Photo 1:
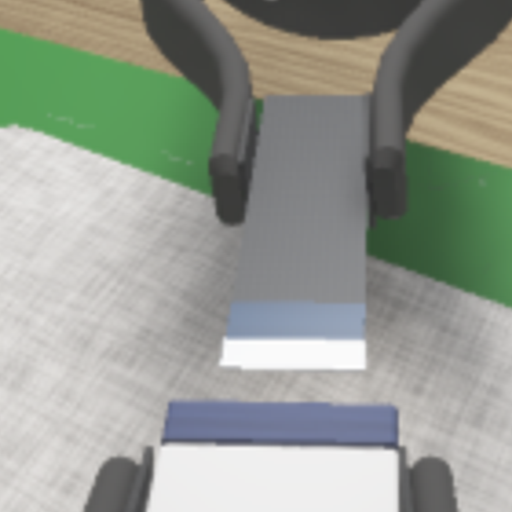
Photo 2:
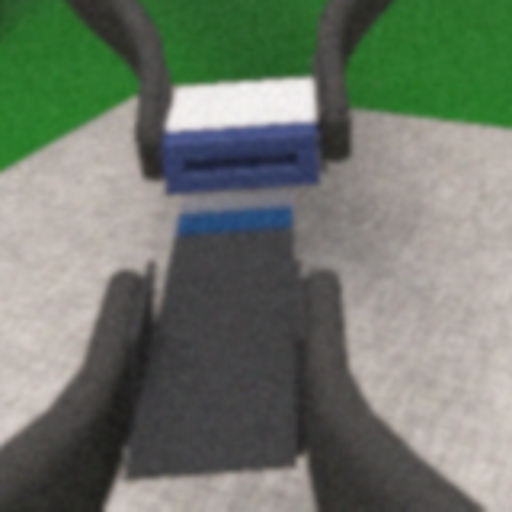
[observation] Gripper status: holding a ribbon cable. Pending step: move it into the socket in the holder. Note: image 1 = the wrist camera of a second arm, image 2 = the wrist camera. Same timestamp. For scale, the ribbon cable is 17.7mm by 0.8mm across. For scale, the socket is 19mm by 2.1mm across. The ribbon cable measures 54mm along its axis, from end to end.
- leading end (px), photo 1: [292, 369]
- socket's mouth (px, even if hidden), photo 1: [284, 428]
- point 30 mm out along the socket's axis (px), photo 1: [302, 233]
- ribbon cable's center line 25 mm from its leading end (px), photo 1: [305, 220]
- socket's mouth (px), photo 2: [240, 164]
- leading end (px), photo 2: [237, 198]
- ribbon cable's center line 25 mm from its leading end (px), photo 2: [227, 296]
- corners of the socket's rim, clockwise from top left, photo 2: [183, 162], [297, 154], [298, 166], [184, 175]
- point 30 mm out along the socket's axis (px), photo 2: [230, 270]
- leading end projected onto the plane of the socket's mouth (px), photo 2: [240, 171]
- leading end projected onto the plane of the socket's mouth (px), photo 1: [286, 435]

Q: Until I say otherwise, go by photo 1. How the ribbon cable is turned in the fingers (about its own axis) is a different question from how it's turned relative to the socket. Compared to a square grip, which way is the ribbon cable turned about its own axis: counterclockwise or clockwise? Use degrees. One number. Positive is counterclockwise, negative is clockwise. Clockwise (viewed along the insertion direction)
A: 4

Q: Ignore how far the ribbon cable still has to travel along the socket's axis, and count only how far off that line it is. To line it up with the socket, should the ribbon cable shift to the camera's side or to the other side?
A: the camera's side

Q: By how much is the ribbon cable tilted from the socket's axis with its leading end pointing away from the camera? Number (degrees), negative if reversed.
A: 0

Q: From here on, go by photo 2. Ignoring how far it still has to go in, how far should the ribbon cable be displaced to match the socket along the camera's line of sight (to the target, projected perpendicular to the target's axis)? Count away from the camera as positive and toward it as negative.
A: -1 mm

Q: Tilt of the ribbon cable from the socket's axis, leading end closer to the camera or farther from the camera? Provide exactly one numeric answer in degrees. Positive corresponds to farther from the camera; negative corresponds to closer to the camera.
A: 0
